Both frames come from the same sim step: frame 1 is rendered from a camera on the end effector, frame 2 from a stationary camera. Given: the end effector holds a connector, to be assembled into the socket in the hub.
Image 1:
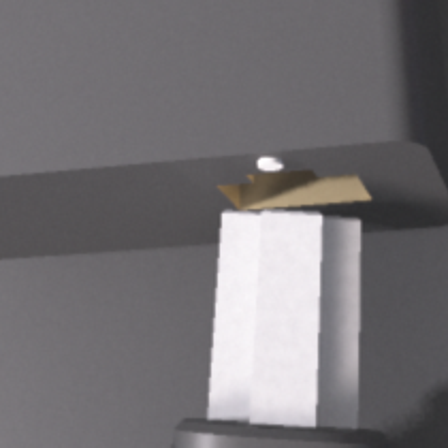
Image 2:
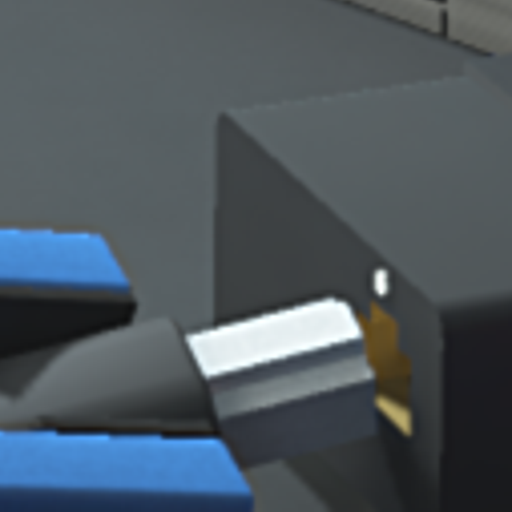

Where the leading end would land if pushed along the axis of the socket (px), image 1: (290, 189)
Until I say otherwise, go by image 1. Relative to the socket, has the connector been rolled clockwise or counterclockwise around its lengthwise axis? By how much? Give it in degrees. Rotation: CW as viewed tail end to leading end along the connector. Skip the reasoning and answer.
Clockwise, 14.7 deg
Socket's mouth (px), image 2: (382, 372)
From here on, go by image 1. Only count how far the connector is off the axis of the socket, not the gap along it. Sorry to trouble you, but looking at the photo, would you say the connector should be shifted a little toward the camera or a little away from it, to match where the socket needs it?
away
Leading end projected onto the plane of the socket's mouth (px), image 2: (382, 361)
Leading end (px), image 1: (291, 218)
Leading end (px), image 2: (358, 365)
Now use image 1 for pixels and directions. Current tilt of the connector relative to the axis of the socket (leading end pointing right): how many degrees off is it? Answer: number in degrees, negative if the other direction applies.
3.4
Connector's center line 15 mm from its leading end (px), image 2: (197, 408)
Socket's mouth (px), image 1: (295, 192)
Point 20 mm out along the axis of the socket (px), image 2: (173, 407)
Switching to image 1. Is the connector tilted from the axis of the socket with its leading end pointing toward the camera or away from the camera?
Toward
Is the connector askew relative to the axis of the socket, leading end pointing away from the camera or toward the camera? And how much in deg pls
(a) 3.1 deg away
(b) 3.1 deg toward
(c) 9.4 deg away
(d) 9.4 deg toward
d
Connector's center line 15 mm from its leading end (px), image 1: (282, 425)
